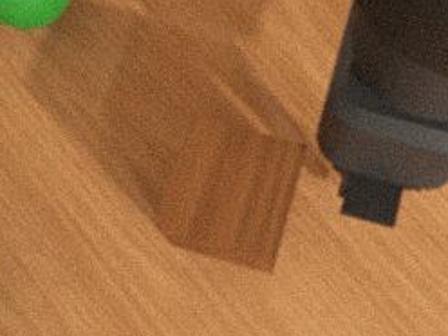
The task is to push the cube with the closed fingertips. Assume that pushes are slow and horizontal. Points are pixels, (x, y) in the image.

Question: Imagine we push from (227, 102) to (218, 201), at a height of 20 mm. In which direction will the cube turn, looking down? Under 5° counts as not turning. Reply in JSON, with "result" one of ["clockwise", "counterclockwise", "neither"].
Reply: {"result": "counterclockwise"}

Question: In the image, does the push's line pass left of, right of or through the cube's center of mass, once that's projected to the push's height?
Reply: Left of it

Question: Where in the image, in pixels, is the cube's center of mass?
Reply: (235, 199)

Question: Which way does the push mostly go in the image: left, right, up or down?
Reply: down
